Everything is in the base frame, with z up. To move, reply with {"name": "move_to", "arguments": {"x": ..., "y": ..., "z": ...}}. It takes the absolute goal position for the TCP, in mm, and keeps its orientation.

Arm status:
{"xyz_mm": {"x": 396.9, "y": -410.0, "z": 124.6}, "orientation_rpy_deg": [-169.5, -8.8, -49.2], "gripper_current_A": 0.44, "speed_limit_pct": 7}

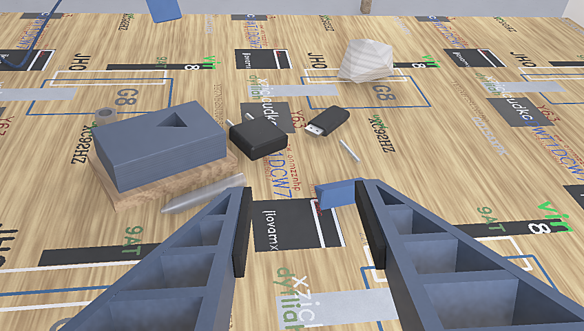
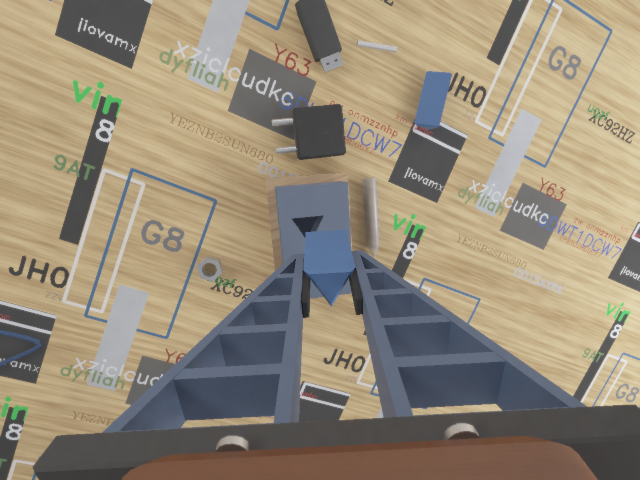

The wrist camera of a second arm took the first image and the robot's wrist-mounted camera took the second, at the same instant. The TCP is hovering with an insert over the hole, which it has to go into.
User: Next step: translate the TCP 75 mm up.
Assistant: {"name": "move_to", "arguments": {"x": 396.9, "y": -410.0, "z": 199.6}}
